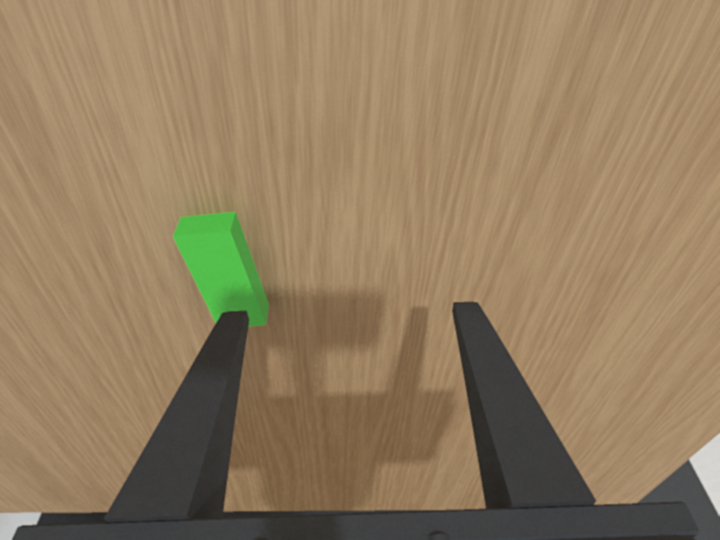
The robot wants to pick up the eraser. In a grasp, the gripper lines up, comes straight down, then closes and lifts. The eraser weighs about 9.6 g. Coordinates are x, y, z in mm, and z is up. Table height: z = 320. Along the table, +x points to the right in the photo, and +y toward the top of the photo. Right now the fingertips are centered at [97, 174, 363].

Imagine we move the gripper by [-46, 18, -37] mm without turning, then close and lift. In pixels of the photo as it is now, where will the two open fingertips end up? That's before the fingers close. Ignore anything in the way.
[119, 201] and [306, 193]

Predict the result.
The fingers miss it, and close on air.

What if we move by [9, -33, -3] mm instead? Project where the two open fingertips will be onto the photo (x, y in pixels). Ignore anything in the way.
[288, 367] and [463, 360]

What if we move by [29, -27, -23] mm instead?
[343, 314] and [508, 307]
